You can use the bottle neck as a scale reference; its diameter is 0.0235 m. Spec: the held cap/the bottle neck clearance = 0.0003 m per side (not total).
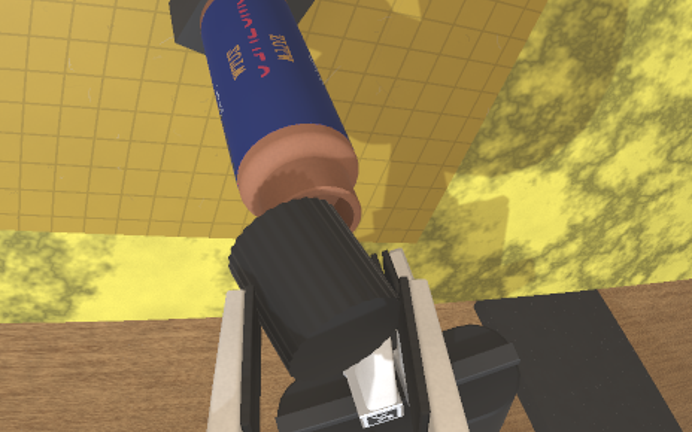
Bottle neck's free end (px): [315, 223]
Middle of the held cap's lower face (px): [283, 241]
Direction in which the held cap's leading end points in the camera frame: [-0.52, -0.68, 0.53]
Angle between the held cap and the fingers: 28°
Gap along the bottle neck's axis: 3.8 mm
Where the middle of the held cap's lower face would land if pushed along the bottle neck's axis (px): [280, 230]
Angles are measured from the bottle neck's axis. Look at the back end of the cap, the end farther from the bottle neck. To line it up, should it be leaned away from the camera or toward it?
Toward it
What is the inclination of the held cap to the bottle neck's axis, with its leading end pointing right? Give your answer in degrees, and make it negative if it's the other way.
-13
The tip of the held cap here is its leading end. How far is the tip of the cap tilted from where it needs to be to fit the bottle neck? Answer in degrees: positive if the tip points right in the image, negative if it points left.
-13°
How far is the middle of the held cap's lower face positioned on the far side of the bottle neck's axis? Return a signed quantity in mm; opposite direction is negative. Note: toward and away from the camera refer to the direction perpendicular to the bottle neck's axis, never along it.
-1.8
